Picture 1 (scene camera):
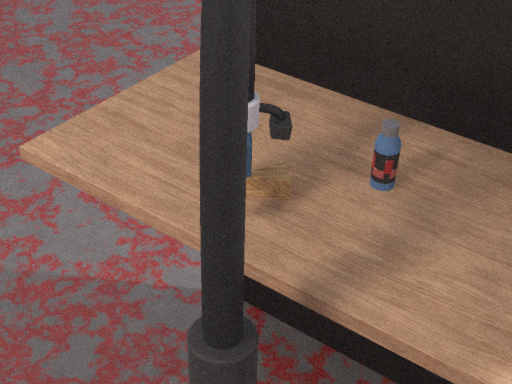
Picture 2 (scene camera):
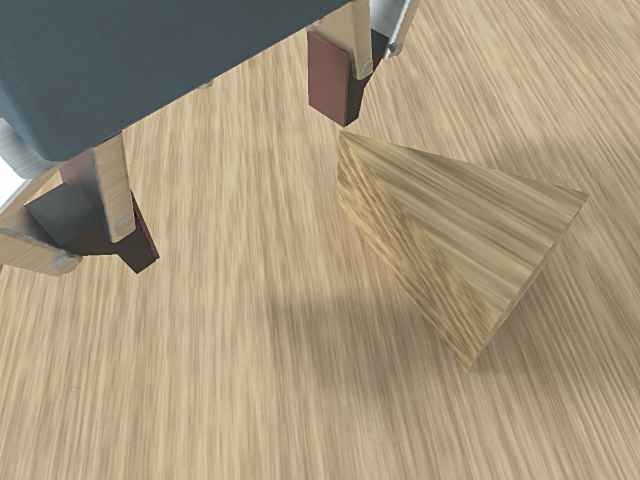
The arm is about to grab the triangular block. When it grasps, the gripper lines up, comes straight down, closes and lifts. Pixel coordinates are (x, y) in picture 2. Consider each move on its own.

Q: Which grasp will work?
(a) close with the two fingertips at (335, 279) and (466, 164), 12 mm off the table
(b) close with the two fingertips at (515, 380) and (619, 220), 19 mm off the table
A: (a)

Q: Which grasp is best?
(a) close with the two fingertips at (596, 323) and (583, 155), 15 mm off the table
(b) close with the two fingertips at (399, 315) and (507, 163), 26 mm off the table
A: (b)

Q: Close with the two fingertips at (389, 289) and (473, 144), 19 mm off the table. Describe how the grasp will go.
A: It's held firmly, and lifts cleanly.
